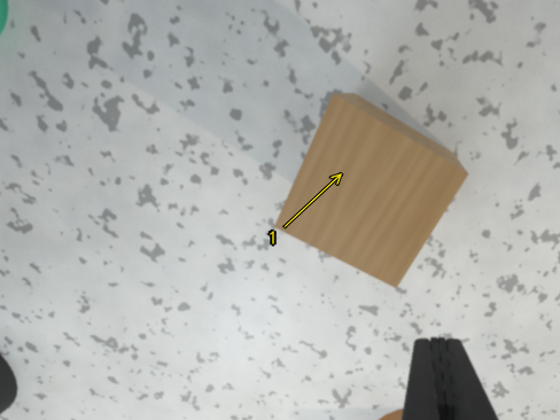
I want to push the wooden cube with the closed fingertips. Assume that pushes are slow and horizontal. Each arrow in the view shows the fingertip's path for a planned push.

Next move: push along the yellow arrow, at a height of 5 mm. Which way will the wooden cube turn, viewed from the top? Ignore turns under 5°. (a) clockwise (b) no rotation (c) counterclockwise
a
